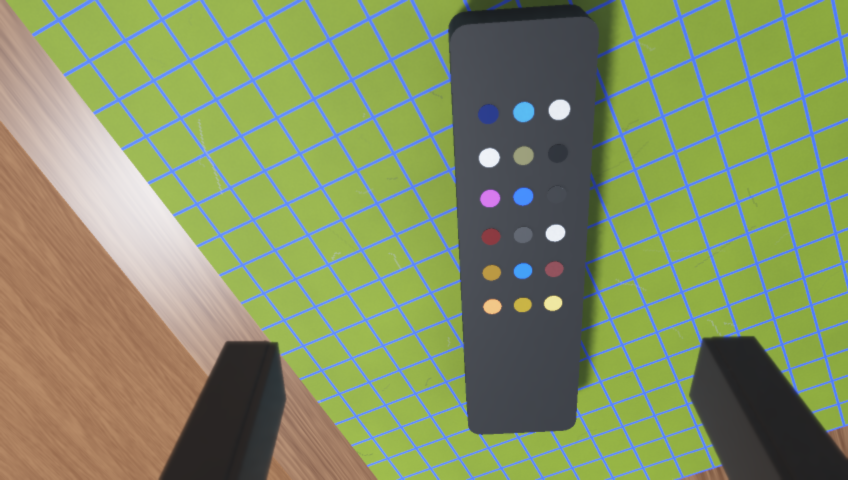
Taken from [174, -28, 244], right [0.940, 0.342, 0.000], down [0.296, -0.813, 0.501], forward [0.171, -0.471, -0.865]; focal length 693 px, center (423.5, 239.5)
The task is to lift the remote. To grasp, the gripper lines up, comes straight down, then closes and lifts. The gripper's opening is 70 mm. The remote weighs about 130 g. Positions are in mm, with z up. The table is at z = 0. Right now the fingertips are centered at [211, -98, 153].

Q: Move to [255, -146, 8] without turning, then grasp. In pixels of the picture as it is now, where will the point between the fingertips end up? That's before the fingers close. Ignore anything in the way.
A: [515, 243]

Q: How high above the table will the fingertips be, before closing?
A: 8 mm

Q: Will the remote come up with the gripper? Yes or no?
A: Yes

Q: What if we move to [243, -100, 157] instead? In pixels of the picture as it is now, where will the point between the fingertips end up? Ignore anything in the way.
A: [654, 440]

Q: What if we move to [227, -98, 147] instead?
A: [565, 368]

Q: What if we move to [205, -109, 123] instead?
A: [432, 303]

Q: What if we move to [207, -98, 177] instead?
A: [475, 475]

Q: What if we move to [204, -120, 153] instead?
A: [403, 447]

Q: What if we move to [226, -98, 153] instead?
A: [568, 391]
